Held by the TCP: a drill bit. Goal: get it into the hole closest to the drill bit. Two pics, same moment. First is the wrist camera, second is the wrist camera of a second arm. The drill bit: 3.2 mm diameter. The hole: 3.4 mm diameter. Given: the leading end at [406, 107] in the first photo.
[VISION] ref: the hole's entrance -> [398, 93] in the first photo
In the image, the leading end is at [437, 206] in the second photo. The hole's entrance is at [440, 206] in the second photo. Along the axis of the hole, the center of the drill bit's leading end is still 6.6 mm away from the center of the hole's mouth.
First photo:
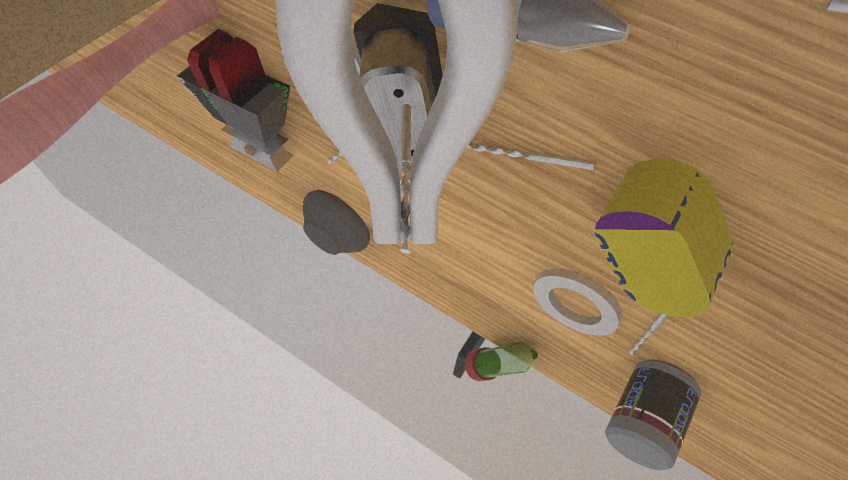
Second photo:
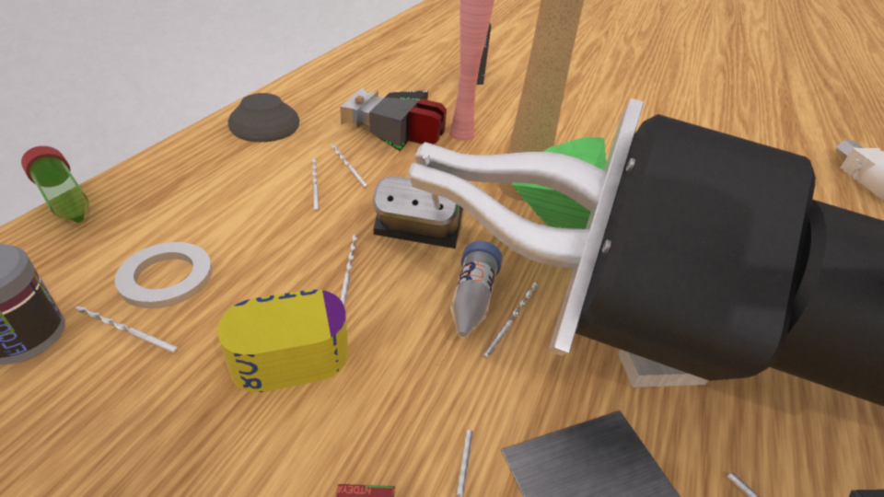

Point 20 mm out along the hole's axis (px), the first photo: [396, 133]
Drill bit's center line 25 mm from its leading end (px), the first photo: [405, 162]
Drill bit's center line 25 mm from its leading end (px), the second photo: [432, 187]
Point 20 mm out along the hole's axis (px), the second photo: [438, 192]
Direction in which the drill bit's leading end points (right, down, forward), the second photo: [0.08, 0.28, 0.96]
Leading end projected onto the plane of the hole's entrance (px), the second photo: [437, 211]
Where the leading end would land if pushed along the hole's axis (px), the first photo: [406, 94]

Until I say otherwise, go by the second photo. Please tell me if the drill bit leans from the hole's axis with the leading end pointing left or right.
Right

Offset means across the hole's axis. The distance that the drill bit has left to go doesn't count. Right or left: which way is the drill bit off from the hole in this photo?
It's off to the left.

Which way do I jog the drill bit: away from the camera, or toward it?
away

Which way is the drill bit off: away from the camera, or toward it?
toward

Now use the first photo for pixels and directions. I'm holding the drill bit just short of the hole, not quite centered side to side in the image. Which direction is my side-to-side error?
Rightward.
